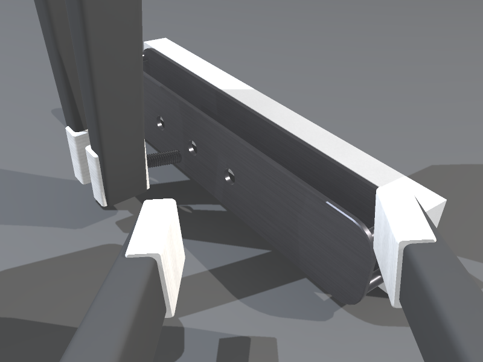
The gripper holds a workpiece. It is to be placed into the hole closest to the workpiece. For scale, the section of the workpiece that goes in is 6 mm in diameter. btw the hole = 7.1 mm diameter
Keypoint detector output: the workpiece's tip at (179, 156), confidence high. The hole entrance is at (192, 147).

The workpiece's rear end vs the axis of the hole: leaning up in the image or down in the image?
Up

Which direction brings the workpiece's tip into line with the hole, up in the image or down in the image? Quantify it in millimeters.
1.6 mm up

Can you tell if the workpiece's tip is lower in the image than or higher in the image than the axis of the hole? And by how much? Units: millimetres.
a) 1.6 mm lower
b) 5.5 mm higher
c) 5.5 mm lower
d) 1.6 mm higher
a

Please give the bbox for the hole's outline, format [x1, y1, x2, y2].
[188, 140, 197, 155]

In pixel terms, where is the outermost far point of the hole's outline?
(188, 148)

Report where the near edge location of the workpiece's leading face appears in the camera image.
(181, 155)

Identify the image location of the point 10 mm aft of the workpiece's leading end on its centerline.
(157, 159)

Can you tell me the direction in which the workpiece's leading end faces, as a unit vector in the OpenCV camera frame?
[0.88, -0.18, 0.44]

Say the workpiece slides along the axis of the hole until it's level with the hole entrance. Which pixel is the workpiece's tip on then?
(194, 150)

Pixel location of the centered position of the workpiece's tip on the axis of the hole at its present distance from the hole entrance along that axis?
(177, 152)

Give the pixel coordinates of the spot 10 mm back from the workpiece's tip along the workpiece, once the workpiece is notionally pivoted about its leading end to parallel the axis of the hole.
(159, 162)
